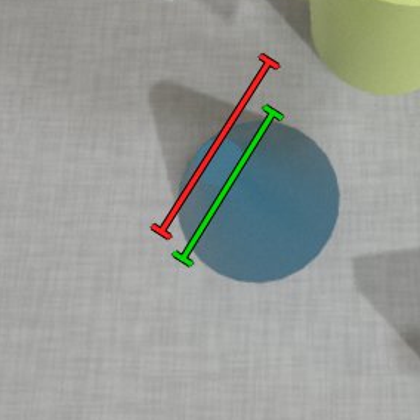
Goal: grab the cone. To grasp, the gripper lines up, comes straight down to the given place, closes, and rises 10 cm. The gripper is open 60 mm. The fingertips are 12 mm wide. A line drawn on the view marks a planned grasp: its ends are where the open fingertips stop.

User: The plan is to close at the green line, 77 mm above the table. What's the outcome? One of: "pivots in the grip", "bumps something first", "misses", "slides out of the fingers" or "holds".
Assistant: holds
